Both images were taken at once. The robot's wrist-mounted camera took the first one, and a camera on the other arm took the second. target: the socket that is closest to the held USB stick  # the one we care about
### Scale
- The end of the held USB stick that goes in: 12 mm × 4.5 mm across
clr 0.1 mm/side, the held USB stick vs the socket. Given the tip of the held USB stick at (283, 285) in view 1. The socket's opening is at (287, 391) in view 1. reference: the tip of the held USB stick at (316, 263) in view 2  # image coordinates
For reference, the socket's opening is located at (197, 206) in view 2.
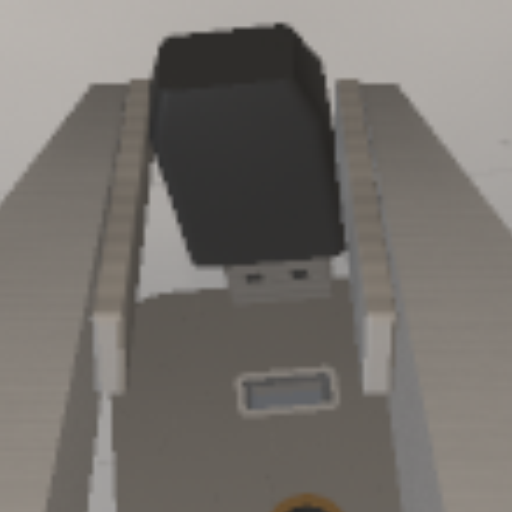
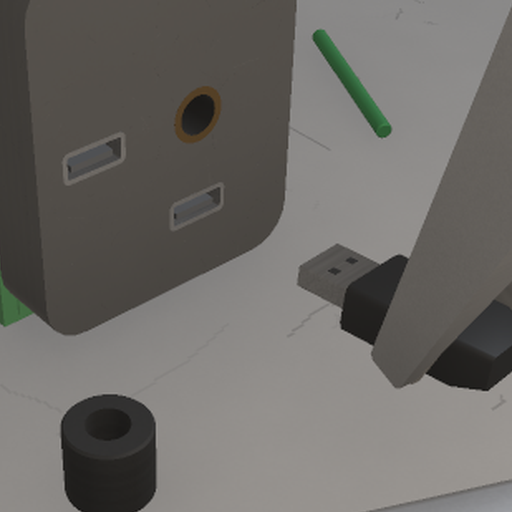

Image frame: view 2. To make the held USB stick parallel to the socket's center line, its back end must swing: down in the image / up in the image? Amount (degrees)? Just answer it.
6 degrees down

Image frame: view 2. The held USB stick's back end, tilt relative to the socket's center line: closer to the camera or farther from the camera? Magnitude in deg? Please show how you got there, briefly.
Tip at (316, 263)
30 mm back along its center line: (452, 332)
If it were straight, that would be at (435, 342)
The difference has a component of 9.4 px farther from the camera
At about 2.69 px/mm, that's 9.4 / 2.69 = 3.5 mm
Its back end leans asin(3.5 / 30) = 7° that way, so its tip points closer to the camera
Answer: 7 degrees farther

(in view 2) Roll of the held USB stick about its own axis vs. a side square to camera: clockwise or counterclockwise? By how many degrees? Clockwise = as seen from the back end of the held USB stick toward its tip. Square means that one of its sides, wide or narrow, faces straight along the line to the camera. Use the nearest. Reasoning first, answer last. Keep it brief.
Across its tip, its midline runs from (315, 273) to (318, 253)
Square to the camera, that would run from (311, 274) to (322, 253)
So it's rolled about 36° counterclockwise
Answer: 36 degrees counterclockwise

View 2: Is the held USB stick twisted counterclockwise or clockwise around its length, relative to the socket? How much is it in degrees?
6 degrees clockwise
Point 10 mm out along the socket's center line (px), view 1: (289, 355)
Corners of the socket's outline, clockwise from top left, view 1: (242, 380), (328, 372), (333, 402), (246, 410)
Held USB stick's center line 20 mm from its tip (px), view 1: (258, 187)
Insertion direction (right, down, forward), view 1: [0.00, 0.65, 0.76]
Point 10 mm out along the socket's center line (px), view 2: (229, 228)
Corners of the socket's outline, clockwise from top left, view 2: (173, 207), (220, 186), (219, 205), (173, 227)
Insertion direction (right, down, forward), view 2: [-0.63, -0.51, 0.59]
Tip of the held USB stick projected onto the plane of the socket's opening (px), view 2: (204, 188)
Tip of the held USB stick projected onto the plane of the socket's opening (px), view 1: (277, 415)
